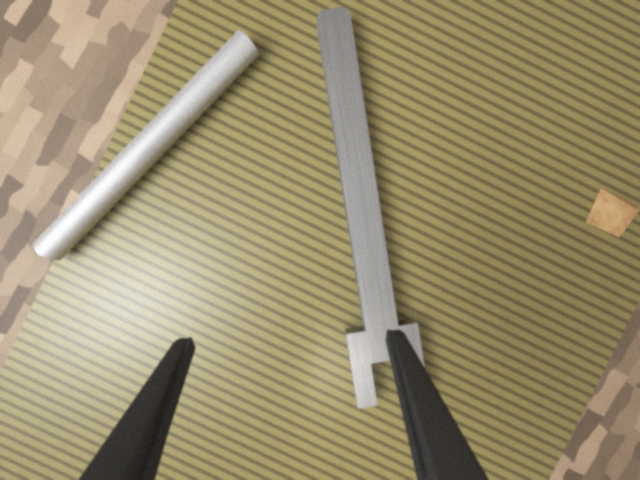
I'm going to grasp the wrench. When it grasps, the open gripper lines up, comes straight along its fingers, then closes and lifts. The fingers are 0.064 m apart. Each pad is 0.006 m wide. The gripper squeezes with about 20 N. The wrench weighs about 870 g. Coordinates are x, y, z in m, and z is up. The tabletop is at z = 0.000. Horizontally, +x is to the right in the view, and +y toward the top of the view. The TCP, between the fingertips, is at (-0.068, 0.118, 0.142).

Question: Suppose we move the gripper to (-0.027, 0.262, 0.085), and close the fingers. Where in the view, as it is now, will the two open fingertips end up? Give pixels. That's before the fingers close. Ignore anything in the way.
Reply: (317, 17) and (444, 13)

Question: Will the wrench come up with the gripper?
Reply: No

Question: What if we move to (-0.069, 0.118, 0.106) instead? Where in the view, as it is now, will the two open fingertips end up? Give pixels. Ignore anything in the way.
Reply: (224, 315) and (368, 309)

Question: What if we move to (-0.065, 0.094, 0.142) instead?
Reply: (203, 414) and (394, 406)

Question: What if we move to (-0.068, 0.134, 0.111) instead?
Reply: (221, 279) and (370, 273)

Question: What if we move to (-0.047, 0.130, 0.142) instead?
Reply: (259, 305) and (450, 297)

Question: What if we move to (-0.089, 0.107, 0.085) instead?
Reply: (195, 326) and (321, 321)

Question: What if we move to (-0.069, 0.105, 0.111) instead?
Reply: (220, 347) and (369, 341)

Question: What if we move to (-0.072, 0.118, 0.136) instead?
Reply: (190, 336) and (372, 329)

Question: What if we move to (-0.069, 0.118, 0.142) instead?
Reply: (191, 342) and (382, 334)
